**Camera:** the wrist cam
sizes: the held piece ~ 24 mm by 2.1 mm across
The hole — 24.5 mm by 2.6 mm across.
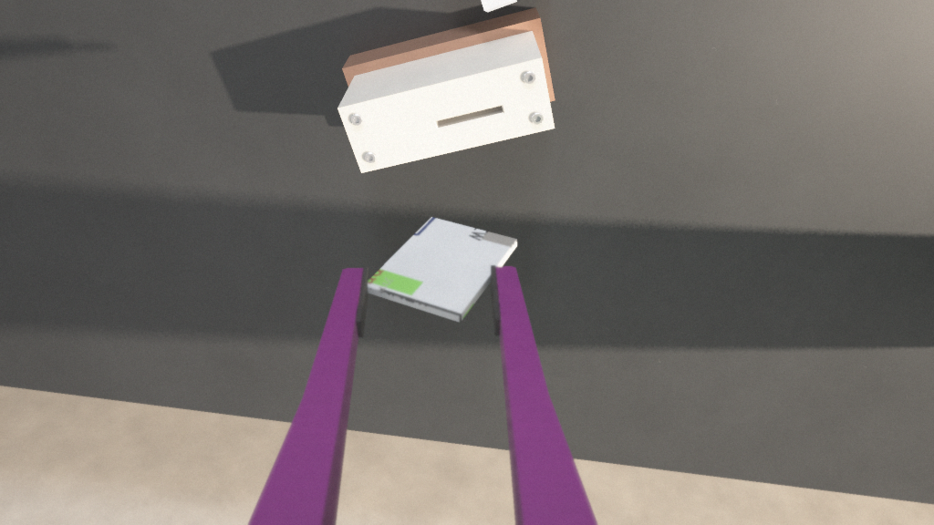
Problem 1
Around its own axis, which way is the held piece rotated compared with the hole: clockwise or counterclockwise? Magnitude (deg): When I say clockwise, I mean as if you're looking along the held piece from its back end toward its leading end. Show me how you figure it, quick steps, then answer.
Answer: Across its leading end, its midline runs from [432, 219] to [517, 242]
Matched to the hole, that would run from [433, 229] to [516, 231]
So it's rolled about 14° clockwise
So: clockwise, 14 deg
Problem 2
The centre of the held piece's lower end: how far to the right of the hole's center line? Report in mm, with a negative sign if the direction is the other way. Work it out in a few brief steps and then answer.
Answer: Leading end at [473, 230], hole at [469, 117]
Gap along the axis ≈ 81.8 mm
Pushed straight in, it lands at [472, 118]
Its miss has a component of 3.1 px right
Scale that way ≈ 2.76 px/mm
Offset = 3.1 / 2.76 = 1.1 mm
So: +1.1
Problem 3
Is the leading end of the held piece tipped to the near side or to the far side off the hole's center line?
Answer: near side
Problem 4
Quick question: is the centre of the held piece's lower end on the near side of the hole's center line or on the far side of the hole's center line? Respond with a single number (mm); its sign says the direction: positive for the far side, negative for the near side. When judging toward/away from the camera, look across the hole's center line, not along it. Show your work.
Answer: Leading end at [473, 230], hole at [469, 117]
Gap along the axis ≈ 81.8 mm
Pushed straight in, it lands at [472, 118]
Its miss has a component of 1.4 px to the far side
Scale that way ≈ 2.66 px/mm
Offset = 1.4 / 2.66 = 0.5 mm
So: +0.5
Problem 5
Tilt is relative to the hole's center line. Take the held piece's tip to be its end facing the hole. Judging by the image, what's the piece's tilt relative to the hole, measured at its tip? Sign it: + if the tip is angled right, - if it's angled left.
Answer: 26°
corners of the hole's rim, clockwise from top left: [435, 121], [501, 105], [503, 112], [437, 128]
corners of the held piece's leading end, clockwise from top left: [431, 216], [517, 238], [517, 245], [432, 223]
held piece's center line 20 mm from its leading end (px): [436, 273]
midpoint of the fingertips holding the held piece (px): [430, 274]
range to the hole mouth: 23.7 cm
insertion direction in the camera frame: [0.00, -0.54, 0.84]
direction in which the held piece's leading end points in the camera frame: [0.44, -0.53, 0.73]
